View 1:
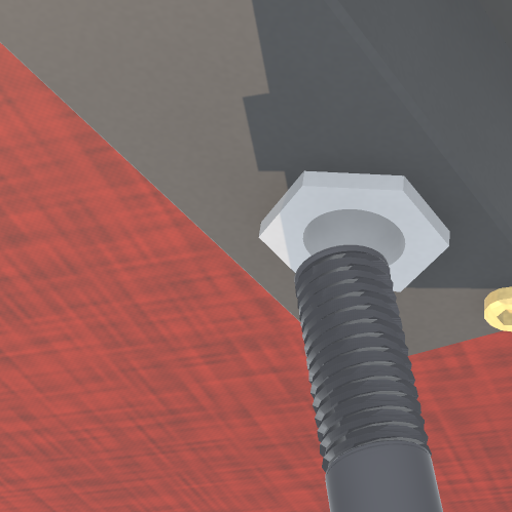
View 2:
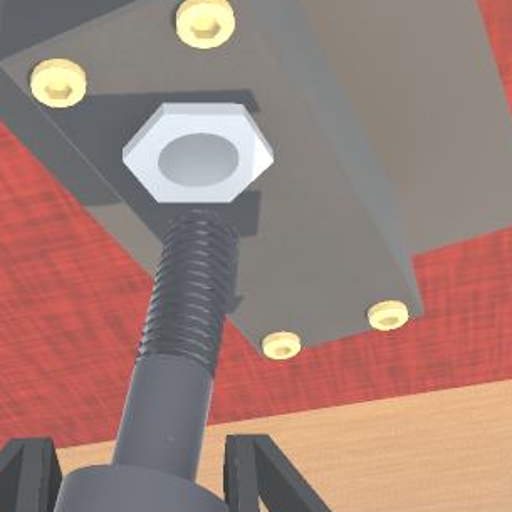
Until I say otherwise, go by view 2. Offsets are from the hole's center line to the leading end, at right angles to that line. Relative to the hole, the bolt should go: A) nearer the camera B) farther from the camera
A

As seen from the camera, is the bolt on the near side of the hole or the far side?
far

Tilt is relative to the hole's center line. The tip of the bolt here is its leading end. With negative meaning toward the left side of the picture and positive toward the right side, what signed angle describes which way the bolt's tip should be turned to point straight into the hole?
-13°

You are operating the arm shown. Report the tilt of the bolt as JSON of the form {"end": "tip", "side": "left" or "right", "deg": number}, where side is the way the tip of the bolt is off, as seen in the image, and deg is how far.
{"end": "tip", "side": "right", "deg": 13}

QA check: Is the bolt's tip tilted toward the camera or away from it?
The tip is tilted 2° away from the camera.

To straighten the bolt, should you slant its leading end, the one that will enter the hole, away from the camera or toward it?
toward

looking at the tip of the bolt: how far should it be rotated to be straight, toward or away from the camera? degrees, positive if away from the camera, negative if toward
-2°
